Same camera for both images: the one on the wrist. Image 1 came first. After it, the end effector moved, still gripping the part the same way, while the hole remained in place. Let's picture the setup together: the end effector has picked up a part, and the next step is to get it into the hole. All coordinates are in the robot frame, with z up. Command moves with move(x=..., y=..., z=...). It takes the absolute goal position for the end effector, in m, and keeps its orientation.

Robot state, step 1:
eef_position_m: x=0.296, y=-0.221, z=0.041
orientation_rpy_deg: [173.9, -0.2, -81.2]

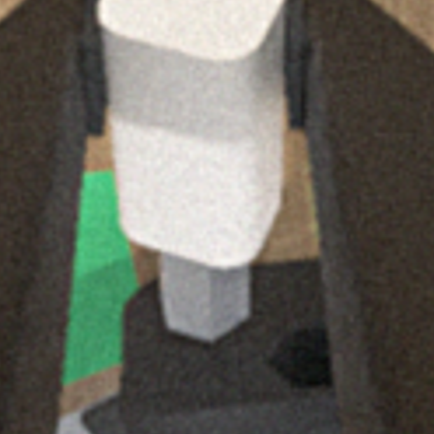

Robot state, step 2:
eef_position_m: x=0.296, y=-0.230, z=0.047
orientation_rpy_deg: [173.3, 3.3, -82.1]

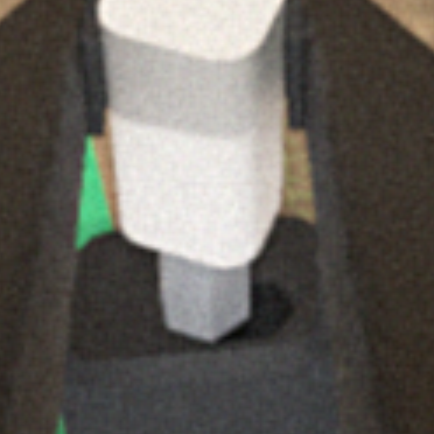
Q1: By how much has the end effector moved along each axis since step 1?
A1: x=0.000, y=-0.009, z=0.006
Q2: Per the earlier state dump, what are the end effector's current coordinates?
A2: x=0.296, y=-0.230, z=0.047
